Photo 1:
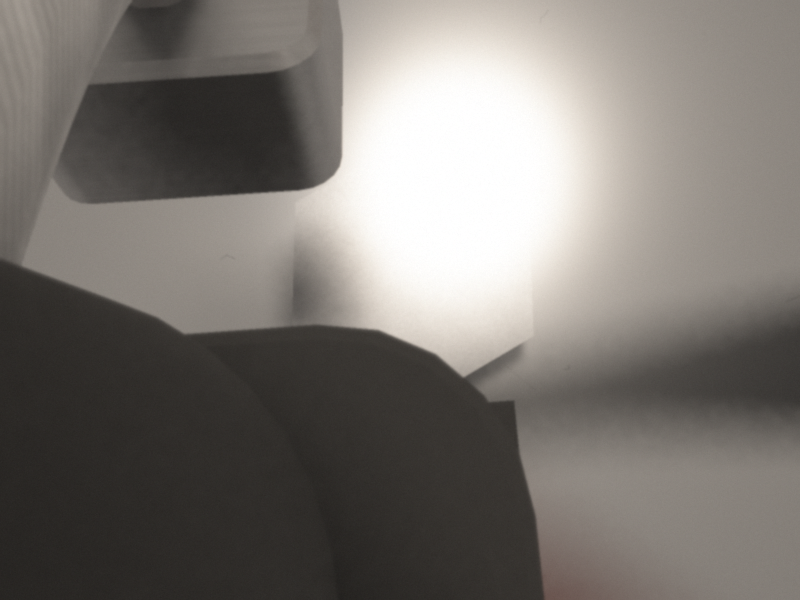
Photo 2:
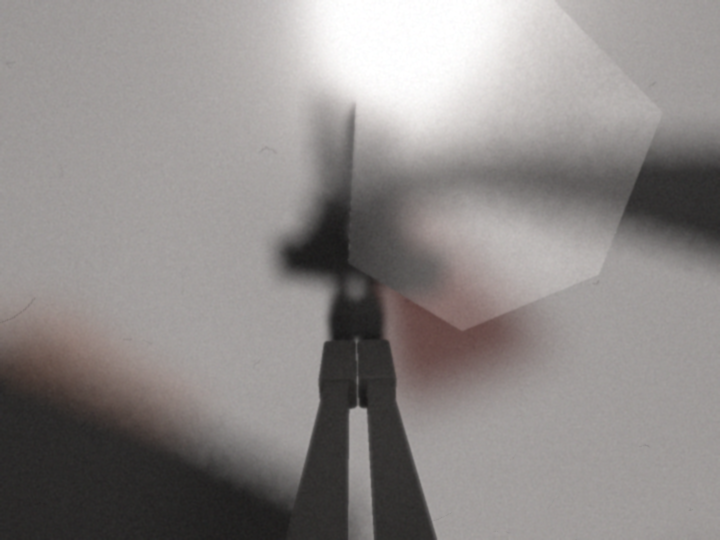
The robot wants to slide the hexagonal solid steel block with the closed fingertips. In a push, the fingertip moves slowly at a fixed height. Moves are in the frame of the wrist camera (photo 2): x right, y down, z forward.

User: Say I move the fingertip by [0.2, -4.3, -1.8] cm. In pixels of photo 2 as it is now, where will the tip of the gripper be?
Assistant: [365, 201]

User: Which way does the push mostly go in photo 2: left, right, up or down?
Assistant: up

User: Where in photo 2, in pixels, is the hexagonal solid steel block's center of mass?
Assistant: [481, 190]

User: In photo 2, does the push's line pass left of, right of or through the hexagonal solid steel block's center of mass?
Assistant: Left of it

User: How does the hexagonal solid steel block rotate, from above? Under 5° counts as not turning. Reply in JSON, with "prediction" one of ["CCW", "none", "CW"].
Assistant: {"prediction": "CW"}
